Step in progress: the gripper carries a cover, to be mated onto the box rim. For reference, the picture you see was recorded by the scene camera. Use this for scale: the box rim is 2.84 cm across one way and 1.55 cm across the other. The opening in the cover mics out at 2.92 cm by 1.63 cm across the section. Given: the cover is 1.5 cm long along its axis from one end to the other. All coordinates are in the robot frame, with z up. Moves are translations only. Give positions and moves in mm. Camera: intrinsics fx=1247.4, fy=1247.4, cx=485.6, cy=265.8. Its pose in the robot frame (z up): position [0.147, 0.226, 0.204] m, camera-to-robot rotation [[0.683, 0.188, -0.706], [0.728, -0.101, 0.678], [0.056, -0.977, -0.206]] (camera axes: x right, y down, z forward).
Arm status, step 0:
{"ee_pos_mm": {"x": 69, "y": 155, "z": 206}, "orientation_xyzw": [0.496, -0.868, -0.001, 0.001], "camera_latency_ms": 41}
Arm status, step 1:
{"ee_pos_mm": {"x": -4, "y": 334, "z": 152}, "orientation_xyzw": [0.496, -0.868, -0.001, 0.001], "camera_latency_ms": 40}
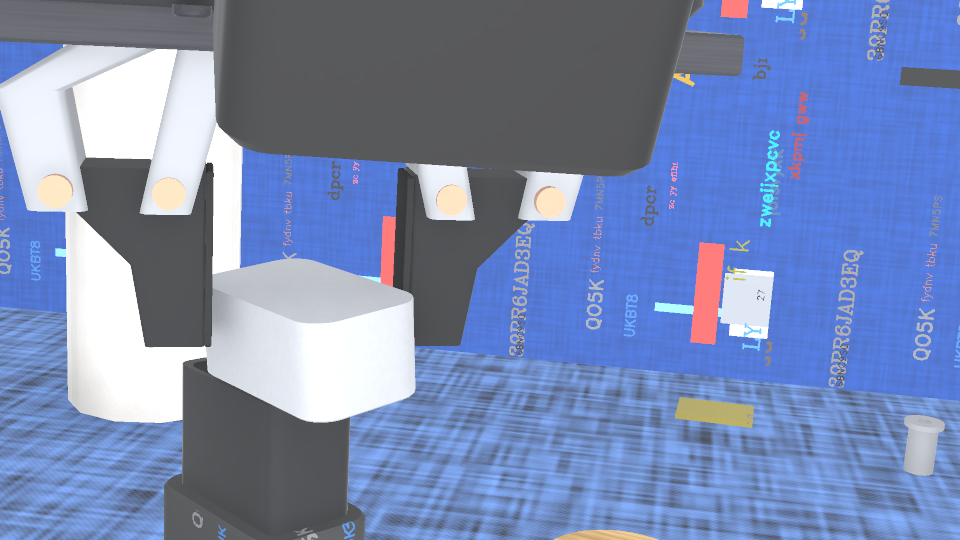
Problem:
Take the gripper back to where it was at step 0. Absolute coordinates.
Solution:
{"x": 69, "y": 155, "z": 206}
